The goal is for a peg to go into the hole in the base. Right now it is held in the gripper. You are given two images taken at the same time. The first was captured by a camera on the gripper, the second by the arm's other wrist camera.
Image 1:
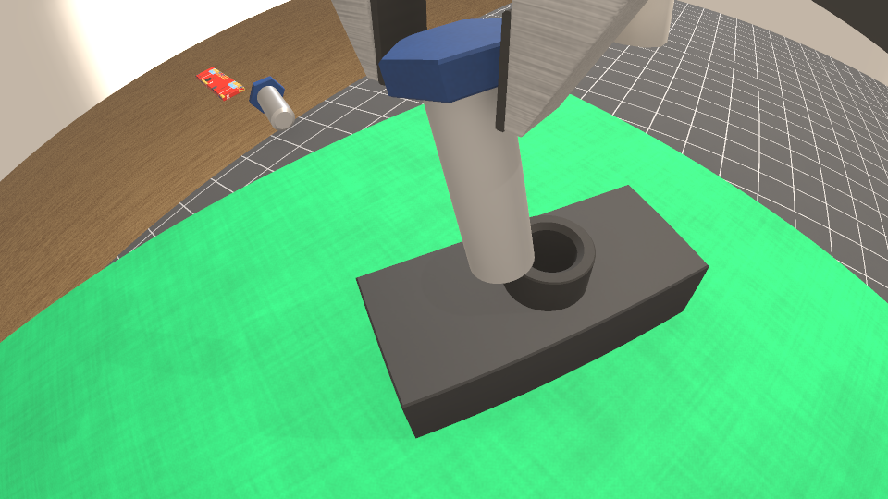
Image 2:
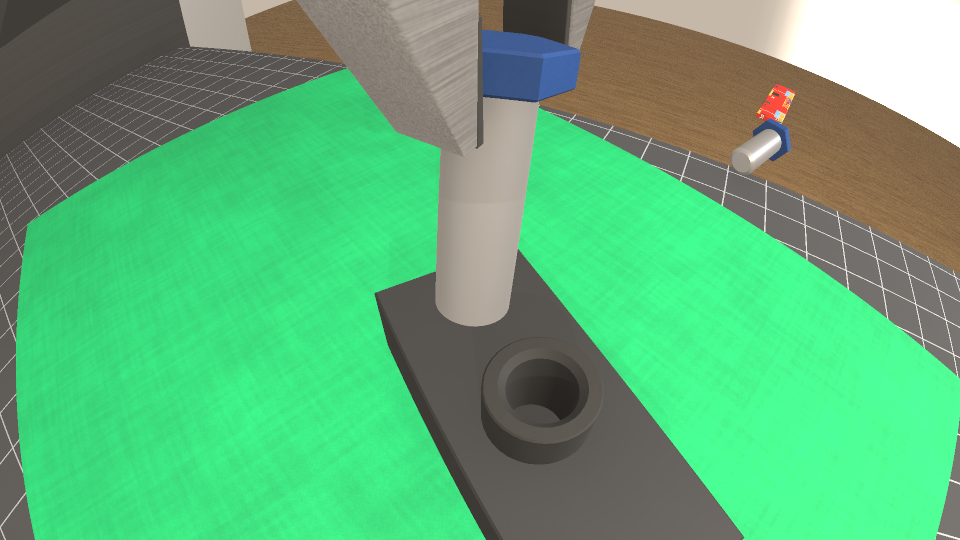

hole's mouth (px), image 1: (550, 246)
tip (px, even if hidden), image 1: (502, 264)
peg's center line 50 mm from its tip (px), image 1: (455, 48)
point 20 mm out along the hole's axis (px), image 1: (558, 188)
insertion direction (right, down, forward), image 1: [0.06, 0.68, 0.73]
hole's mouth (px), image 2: (543, 385)
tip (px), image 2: (471, 307)
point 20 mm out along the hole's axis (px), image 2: (557, 327)
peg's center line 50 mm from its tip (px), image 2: (495, 52)
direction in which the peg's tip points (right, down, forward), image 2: [-0.09, 0.81, 0.58]
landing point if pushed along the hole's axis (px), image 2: (472, 334)
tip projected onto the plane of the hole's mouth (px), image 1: (501, 289)

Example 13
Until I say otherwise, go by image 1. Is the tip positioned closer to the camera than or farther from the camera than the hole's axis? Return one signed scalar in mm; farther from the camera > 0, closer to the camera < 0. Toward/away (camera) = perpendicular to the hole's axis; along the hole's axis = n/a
-16

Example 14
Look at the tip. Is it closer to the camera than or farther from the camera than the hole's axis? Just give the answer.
closer

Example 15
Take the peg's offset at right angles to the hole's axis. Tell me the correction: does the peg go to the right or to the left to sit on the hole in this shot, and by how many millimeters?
To the right, 11 millimeters

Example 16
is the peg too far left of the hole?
yes

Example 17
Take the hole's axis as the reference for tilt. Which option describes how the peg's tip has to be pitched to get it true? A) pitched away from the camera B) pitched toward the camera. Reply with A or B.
A

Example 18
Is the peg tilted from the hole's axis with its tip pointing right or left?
right

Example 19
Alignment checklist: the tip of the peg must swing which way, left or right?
left

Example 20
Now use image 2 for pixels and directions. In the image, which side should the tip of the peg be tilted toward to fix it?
Right

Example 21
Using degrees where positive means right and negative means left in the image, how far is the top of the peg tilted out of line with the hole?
3°

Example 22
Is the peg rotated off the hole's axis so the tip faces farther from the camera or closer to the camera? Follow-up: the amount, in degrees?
closer, 10°

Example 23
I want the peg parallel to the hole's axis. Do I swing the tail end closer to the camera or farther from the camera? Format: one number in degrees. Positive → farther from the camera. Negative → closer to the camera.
-10
